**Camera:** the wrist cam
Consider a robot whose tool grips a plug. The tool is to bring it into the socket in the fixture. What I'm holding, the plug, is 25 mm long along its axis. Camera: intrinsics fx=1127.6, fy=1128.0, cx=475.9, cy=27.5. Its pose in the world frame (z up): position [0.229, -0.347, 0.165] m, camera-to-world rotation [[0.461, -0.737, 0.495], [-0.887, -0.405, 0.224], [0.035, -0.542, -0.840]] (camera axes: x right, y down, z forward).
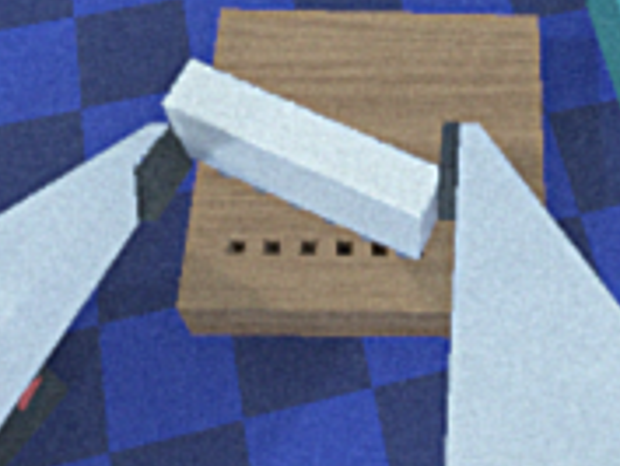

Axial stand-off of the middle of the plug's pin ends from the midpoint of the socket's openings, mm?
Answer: 18 mm
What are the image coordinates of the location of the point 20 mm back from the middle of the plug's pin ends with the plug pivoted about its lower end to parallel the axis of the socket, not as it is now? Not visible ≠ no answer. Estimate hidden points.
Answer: (299, 140)
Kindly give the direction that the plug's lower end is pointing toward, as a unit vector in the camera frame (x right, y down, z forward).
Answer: [-0.07, 0.48, 0.87]
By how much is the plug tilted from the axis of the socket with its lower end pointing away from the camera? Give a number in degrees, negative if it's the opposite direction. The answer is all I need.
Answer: 4
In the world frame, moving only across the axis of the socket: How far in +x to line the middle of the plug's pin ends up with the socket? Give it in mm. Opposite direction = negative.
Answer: 2
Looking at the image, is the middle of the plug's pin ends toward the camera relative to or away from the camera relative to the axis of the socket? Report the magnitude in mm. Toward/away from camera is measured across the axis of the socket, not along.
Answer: toward, 2 mm
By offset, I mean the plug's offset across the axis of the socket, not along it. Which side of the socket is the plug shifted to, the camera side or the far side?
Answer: The camera side, 2 mm.
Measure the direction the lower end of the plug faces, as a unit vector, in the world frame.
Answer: [0.04, 0.07, -1.00]
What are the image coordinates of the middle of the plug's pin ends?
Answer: (314, 211)
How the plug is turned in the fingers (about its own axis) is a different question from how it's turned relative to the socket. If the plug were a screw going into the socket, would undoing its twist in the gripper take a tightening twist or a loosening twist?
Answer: It would take a loosening twist of 24 degrees.
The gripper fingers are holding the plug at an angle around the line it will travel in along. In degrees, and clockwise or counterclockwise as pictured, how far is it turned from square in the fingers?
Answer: 24 degrees, clockwise
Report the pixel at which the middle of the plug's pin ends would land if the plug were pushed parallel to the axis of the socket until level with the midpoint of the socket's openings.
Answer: (325, 261)
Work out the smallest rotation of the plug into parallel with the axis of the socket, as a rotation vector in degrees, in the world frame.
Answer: [-4, 3, 0]
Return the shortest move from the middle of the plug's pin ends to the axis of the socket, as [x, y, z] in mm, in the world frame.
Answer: [1.9, 1.1, 0.0]
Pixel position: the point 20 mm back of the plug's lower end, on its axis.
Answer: (305, 152)
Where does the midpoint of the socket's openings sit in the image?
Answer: (325, 246)
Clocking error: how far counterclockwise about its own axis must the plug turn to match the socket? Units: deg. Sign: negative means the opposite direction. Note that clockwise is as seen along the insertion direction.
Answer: 23
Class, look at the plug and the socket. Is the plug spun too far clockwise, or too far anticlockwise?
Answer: clockwise
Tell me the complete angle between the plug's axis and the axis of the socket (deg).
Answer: 5°
